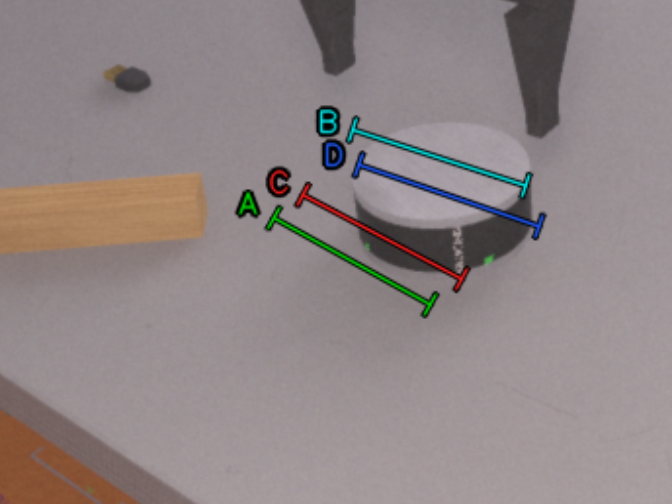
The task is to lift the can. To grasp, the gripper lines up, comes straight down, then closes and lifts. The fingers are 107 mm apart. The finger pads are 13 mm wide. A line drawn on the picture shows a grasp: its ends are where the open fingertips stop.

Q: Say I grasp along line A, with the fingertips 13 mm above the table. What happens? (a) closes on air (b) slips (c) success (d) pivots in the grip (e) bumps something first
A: a
